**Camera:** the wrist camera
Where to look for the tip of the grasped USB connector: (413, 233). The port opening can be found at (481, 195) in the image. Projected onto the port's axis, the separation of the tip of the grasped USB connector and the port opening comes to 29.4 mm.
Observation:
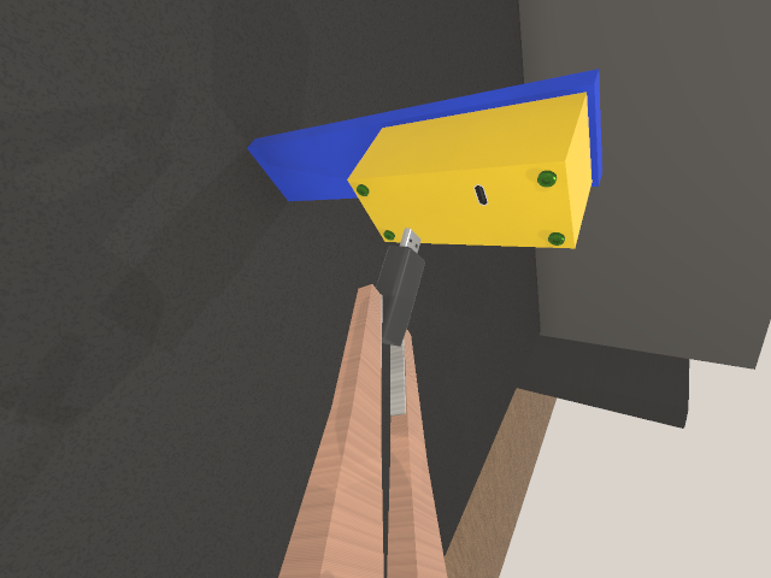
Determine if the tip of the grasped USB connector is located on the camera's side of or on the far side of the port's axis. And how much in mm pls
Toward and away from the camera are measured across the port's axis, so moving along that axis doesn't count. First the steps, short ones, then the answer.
Tip at (413, 233), port at (481, 195)
Gap along the axis ≈ 29.4 mm
Pushed straight in, it lands at (445, 172)
Its miss has a component of 6.5 px towards the camera
Scale that way ≈ 2.12 px/mm
Offset = 6.5 / 2.12 = 3.1 mm
Answer: camera's side, 3.1 mm
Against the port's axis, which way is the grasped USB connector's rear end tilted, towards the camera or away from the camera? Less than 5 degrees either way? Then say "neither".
away
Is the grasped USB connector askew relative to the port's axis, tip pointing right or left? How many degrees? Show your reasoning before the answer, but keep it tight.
Tip at (413, 233)
30 mm back along its center line: (386, 324)
If it were straight, that would be at (372, 312)
The difference has a component of 17.1 px right
At about 3.48 px/mm, that's 17.1 / 3.48 = 4.9 mm
Its rear end leans asin(4.9 / 30) = 9° that way, so its tip points left
Answer: left, 9 degrees
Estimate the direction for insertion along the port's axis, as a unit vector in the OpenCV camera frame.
[0.41, -0.80, 0.44]
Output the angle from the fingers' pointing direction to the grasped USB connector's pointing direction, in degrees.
31 degrees
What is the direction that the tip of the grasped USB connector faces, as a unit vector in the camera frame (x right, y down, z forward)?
[0.28, -0.93, 0.25]
